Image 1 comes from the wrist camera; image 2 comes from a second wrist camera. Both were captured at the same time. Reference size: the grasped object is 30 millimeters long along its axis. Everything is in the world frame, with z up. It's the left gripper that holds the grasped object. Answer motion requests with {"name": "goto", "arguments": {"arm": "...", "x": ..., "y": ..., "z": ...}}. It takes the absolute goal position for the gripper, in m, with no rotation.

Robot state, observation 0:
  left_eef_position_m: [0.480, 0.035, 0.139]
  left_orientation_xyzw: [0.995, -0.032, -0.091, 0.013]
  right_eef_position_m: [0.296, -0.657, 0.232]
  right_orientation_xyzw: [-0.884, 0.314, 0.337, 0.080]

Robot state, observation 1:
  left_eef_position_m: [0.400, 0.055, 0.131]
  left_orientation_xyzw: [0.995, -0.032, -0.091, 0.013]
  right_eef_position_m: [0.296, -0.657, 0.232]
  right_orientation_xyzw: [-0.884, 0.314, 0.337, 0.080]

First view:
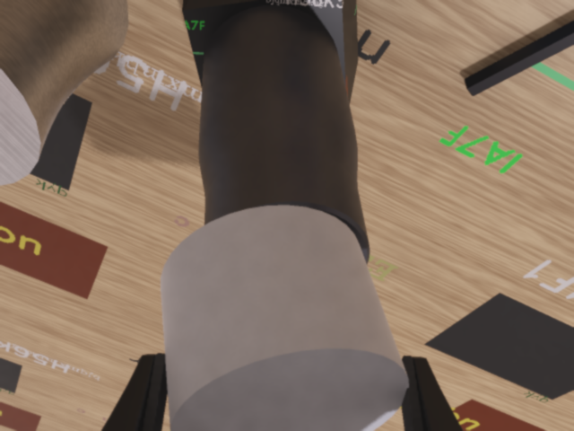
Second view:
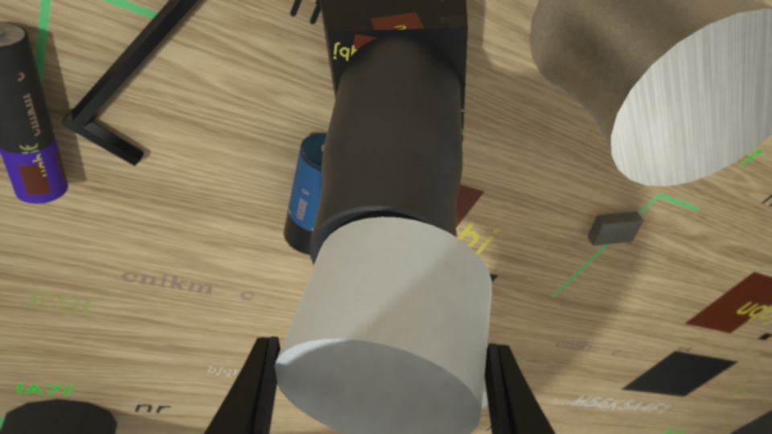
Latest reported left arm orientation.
[0.995, -0.032, -0.091, 0.013]

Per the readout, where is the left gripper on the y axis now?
0.055

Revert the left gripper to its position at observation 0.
{"name": "goto", "arguments": {"arm": "left", "x": 0.480, "y": 0.035, "z": 0.139}}
